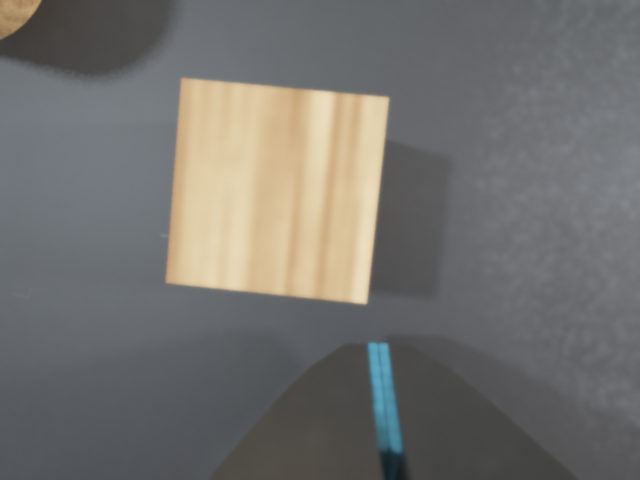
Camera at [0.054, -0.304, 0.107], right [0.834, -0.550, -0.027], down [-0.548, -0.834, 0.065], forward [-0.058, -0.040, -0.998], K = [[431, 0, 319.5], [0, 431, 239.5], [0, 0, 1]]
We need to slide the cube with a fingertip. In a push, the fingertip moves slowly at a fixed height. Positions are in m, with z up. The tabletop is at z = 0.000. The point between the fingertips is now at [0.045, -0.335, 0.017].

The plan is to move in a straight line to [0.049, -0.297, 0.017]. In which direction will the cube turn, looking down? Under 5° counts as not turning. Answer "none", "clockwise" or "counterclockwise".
counterclockwise

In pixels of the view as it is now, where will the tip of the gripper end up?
[292, 202]

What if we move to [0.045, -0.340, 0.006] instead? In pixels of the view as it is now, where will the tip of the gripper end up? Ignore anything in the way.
[382, 362]

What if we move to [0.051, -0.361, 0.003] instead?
[449, 413]

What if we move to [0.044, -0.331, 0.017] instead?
[361, 347]
